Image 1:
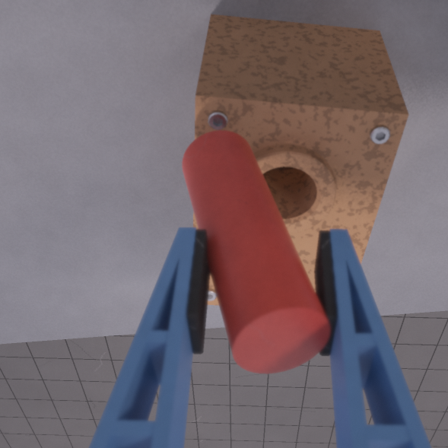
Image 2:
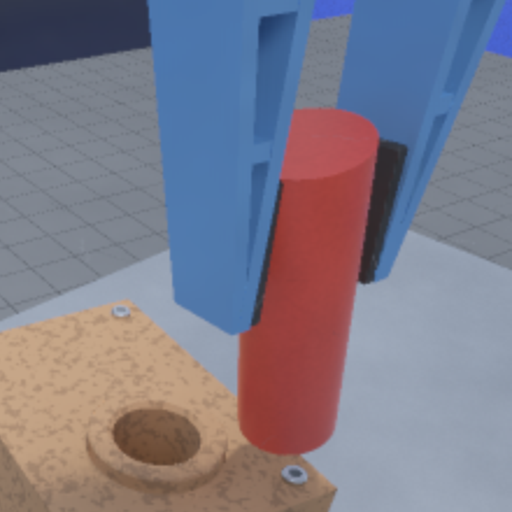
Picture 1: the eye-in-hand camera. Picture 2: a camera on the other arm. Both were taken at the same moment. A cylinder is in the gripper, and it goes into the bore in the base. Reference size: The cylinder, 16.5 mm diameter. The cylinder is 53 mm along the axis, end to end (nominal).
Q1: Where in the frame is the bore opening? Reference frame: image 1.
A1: (284, 196)
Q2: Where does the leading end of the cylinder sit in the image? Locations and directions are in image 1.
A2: (217, 162)
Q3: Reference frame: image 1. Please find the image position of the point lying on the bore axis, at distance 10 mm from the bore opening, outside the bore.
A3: (285, 221)
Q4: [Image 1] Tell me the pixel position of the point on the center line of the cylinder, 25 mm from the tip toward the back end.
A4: (242, 231)
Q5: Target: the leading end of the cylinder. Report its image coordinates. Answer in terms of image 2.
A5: (286, 419)
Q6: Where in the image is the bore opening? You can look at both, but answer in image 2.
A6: (157, 431)
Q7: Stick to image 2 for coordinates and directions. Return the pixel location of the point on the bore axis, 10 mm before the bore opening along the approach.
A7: (164, 389)
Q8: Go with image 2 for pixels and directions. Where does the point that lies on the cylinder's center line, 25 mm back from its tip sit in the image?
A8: (294, 312)
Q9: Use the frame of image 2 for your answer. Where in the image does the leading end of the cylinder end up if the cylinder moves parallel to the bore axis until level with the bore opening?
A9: (276, 449)
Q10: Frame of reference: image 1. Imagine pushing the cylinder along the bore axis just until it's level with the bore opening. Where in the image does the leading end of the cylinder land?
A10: (219, 145)
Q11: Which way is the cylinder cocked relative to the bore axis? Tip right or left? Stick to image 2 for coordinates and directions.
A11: right
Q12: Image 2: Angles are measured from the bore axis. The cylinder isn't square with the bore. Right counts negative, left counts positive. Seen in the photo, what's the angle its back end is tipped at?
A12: 9.2°
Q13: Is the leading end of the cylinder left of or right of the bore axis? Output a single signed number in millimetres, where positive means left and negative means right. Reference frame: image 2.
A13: -22
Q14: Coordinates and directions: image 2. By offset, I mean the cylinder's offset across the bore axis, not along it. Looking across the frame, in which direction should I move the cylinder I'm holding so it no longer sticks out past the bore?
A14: To the left.
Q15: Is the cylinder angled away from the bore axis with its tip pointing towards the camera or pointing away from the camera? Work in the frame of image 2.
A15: away
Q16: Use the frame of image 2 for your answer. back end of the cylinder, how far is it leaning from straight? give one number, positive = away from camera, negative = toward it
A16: -11.8°
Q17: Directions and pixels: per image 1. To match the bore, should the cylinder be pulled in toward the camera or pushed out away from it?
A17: Pushed out
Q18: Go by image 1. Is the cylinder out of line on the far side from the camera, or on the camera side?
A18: On the camera side, 15 mm.
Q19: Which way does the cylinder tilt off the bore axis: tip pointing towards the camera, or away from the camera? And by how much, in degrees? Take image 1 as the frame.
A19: 0.9 deg away
